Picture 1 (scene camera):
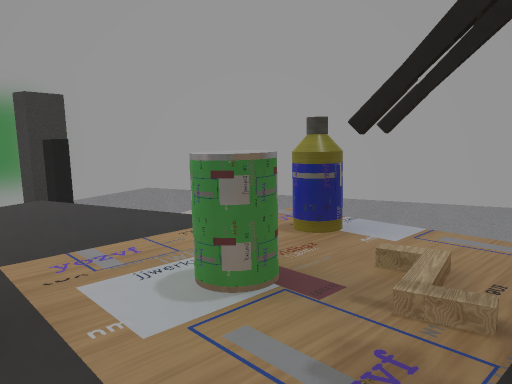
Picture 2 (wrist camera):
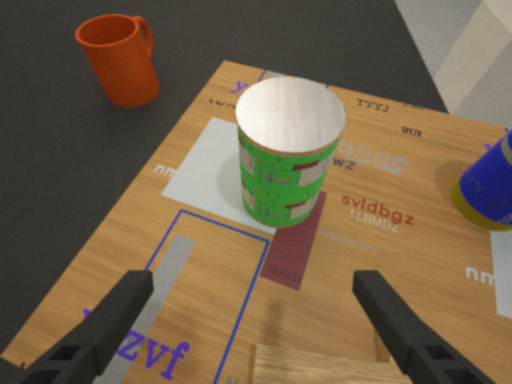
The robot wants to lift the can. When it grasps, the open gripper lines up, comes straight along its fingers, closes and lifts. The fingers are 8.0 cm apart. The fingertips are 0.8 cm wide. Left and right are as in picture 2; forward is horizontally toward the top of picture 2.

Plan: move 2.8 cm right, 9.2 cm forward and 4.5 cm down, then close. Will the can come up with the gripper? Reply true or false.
false

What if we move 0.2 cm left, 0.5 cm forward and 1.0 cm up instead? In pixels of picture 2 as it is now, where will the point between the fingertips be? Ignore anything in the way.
(247, 261)

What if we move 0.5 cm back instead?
(253, 294)

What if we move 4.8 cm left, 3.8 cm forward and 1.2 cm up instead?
(144, 187)

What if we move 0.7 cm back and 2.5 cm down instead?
(253, 310)

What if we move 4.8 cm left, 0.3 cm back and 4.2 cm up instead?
(73, 253)

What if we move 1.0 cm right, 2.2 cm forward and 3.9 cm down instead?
(271, 258)

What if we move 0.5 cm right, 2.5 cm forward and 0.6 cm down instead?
(264, 230)

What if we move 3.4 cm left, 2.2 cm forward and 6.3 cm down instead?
(199, 271)
